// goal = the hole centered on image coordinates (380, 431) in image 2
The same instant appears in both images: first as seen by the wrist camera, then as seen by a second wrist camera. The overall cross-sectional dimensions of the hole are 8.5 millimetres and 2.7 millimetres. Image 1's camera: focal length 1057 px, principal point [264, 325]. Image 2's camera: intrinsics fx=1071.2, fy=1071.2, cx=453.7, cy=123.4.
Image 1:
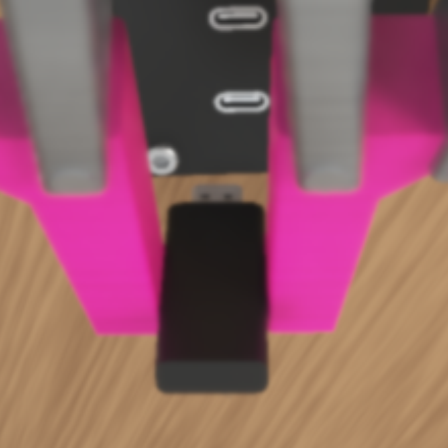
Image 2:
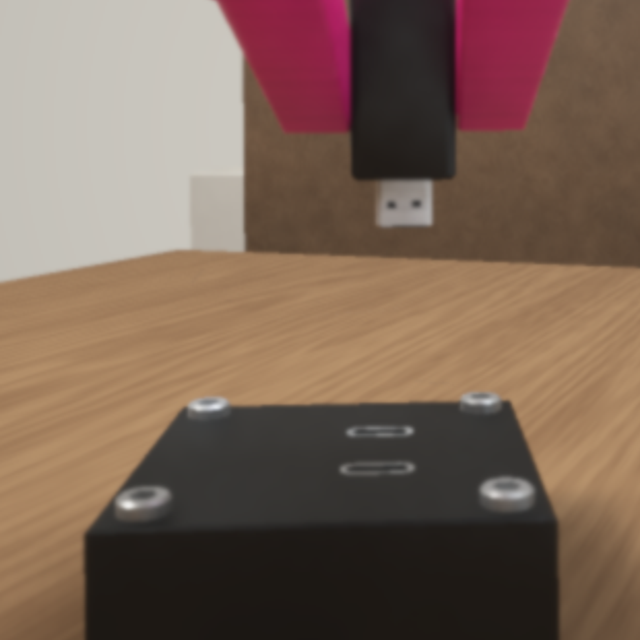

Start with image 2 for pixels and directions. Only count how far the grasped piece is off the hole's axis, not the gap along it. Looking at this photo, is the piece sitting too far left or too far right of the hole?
It's sitting too far right.

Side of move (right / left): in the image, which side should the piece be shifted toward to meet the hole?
Left

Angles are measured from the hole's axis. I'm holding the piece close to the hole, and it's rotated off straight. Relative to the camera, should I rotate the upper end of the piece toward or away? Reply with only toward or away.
away

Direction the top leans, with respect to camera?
Toward the camera.

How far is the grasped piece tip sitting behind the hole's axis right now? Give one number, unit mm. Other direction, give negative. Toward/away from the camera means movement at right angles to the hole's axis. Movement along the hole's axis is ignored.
-5.6

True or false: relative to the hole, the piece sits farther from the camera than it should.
False
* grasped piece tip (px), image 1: [217, 190]
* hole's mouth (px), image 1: [241, 101]
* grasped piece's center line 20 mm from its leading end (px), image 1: [214, 272]
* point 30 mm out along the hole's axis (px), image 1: [242, 209]
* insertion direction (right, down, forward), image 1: [-0.02, -0.74, 0.67]
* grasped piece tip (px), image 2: [404, 225]
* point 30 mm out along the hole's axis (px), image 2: [378, 233]
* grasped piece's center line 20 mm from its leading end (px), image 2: [403, 88]
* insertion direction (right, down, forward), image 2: [0.01, 1.00, 0.00]
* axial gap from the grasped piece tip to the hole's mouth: 31.5 mm
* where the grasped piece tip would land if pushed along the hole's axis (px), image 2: [406, 442]
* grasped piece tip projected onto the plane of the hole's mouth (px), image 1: [219, 77]

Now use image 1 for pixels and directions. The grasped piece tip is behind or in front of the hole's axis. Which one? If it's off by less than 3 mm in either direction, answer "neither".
in front

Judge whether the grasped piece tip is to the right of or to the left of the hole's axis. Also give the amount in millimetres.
4.2 mm left

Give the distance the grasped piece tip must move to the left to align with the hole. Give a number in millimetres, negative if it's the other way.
-4.2
